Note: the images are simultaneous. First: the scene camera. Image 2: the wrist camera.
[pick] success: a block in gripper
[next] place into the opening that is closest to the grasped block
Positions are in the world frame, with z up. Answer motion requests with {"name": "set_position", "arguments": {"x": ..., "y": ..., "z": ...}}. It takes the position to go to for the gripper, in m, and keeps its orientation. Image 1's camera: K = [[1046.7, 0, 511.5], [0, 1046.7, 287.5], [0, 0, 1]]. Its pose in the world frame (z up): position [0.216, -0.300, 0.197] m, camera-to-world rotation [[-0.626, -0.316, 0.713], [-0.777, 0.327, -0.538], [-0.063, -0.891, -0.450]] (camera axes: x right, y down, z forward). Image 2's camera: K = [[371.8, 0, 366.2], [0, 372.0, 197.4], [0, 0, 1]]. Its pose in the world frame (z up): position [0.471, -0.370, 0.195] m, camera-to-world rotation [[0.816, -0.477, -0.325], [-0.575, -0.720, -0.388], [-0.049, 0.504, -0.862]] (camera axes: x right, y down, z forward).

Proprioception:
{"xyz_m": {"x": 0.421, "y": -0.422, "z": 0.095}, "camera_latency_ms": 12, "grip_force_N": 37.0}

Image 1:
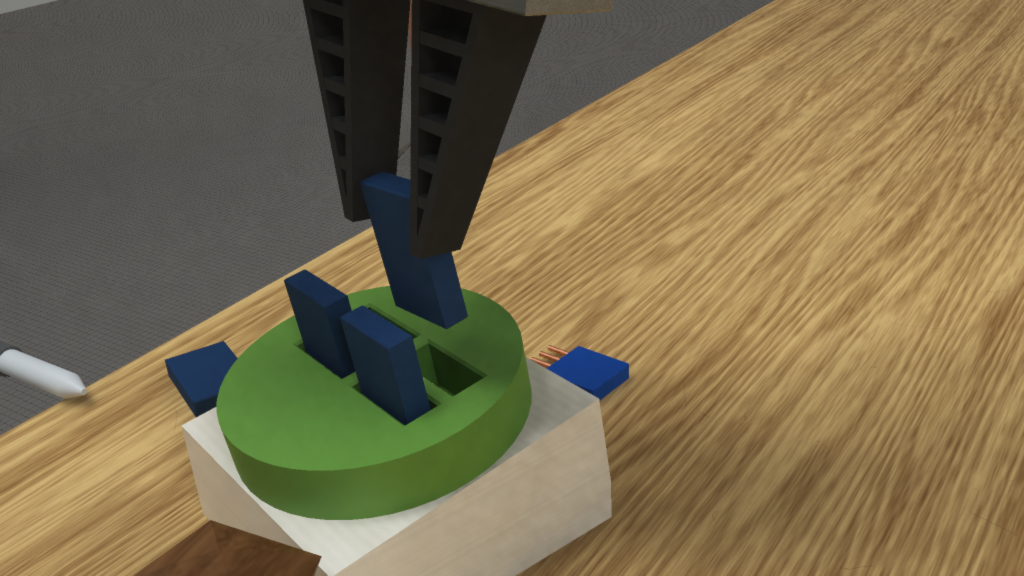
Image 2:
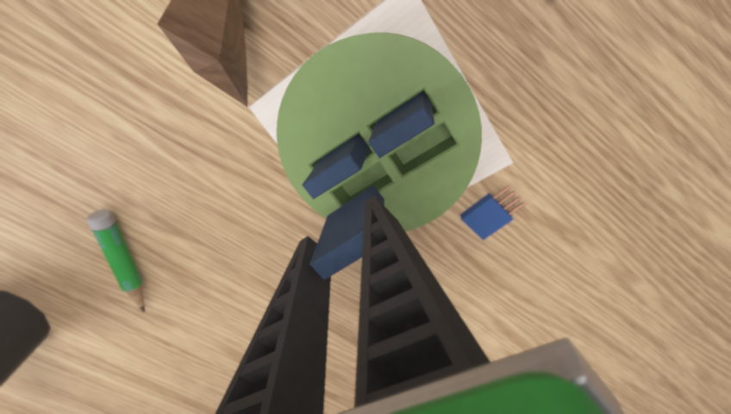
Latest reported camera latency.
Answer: 12 ms
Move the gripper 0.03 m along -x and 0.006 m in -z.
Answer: {"name": "set_position", "arguments": {"x": 0.391, "y": -0.422, "z": 0.089}}
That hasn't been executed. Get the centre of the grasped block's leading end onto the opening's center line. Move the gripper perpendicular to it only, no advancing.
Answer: {"name": "set_position", "arguments": {"x": 0.422, "y": -0.421, "z": 0.095}}
